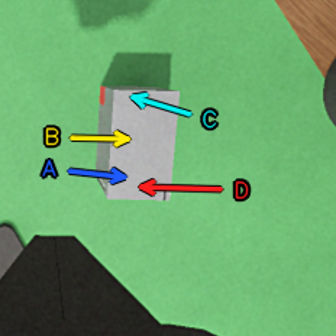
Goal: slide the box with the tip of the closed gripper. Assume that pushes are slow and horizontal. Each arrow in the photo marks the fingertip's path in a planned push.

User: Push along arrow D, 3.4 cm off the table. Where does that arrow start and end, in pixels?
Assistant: From (220, 189) to (141, 187)

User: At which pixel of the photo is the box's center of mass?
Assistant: (132, 138)

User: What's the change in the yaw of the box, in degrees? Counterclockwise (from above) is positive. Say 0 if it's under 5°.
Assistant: -26
